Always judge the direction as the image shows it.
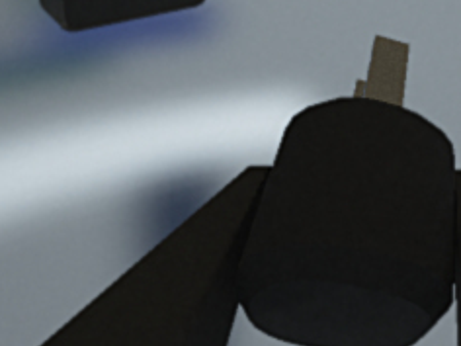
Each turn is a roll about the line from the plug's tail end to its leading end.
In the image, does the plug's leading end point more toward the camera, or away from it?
away
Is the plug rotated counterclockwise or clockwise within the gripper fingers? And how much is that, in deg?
clockwise, 19°
